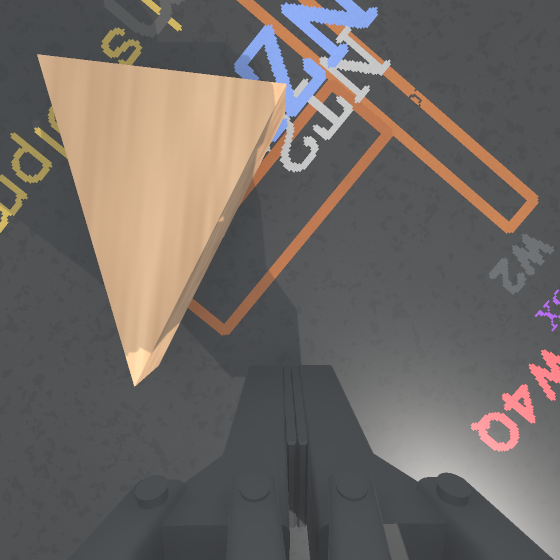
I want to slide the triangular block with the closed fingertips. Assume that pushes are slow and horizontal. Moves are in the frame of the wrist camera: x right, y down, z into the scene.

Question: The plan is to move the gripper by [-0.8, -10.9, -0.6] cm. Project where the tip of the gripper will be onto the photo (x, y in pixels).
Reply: [261, 0]

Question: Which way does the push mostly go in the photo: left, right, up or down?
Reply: up

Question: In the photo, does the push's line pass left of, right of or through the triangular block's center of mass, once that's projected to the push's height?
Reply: Right of it

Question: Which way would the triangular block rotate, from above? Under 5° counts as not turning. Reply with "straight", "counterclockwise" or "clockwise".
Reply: counterclockwise
